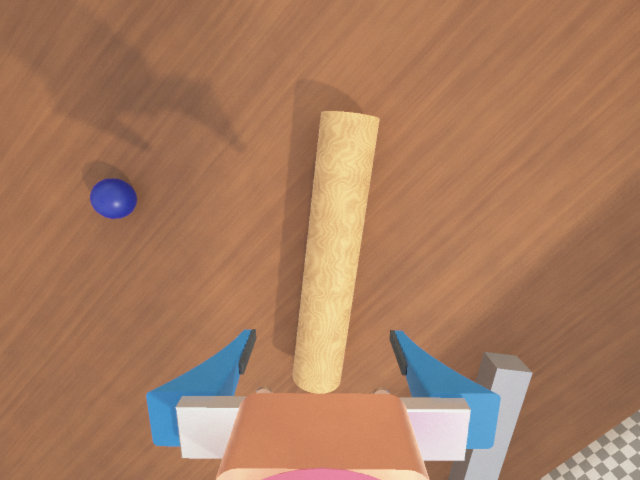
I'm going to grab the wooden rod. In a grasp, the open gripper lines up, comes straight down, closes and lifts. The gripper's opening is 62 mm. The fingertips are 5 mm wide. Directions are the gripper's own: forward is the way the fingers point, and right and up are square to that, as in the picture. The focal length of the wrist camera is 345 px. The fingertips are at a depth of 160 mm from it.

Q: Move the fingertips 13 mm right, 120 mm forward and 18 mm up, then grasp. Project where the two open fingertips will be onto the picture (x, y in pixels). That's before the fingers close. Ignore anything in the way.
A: [300, 235] and [379, 235]

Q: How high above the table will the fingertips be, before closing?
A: 12 mm

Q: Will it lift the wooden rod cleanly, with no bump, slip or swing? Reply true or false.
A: true

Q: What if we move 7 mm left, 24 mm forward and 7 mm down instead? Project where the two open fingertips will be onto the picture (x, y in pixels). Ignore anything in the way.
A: [252, 322] and [367, 322]

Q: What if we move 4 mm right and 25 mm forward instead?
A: [272, 310] and [388, 310]

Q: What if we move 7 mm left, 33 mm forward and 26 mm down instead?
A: [257, 344] and [364, 345]

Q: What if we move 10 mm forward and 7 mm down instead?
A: [260, 335] and [385, 336]
